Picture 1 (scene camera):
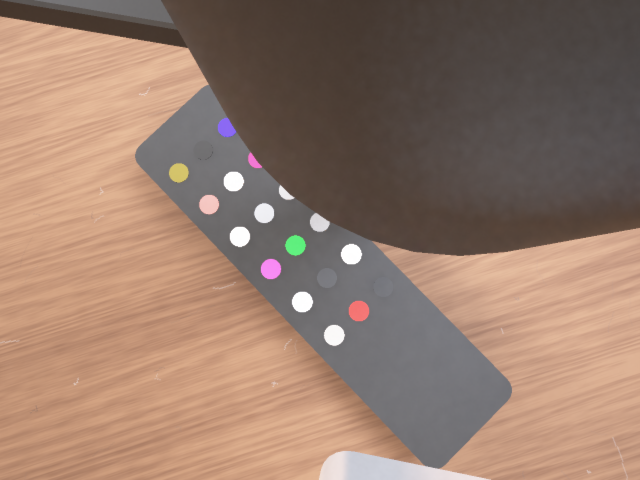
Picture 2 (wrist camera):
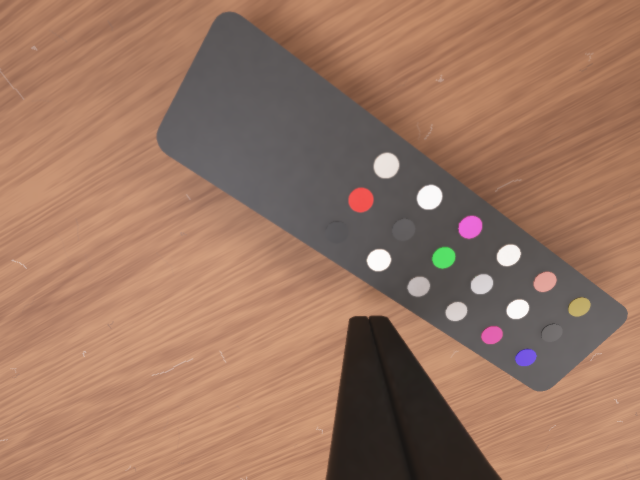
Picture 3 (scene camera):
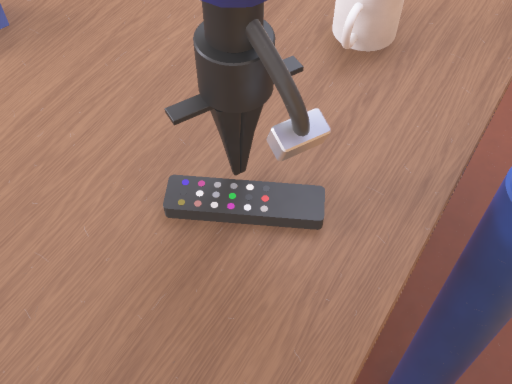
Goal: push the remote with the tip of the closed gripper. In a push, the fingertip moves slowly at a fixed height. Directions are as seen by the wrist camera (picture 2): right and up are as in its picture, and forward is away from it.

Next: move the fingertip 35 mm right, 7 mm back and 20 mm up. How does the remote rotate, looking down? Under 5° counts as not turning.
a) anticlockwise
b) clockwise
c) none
a
